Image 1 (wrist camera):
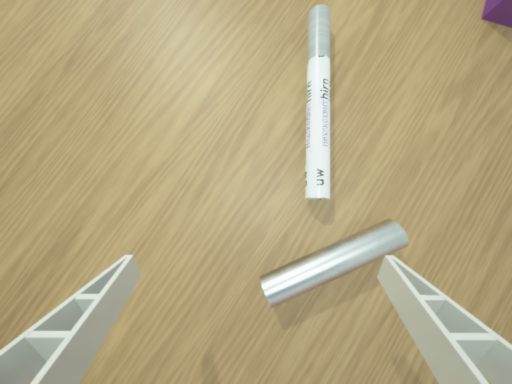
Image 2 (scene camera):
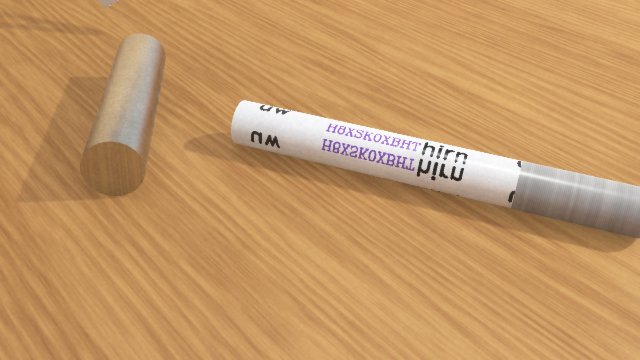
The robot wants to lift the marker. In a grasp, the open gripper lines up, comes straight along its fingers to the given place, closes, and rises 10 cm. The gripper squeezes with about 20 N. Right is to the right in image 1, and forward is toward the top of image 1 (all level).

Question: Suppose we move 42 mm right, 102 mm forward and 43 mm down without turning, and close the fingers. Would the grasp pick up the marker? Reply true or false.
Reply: true
